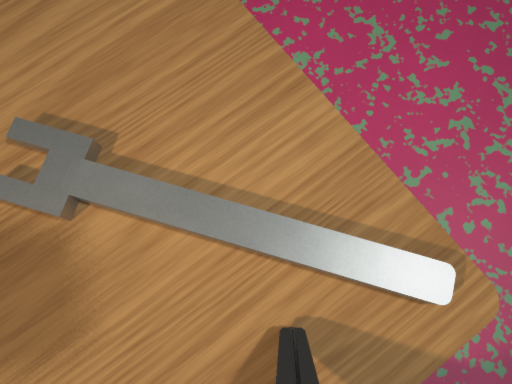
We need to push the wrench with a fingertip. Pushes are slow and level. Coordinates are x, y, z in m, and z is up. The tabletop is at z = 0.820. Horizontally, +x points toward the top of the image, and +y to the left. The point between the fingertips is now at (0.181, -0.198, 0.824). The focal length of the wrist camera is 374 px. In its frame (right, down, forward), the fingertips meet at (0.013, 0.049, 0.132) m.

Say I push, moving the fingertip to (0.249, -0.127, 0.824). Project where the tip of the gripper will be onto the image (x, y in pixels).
(111, 154)

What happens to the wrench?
It slides, and turns clockwise by about 10° (seen from above).

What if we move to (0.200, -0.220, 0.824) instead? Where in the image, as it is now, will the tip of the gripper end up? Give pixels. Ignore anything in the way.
(350, 277)

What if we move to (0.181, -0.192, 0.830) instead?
(274, 333)
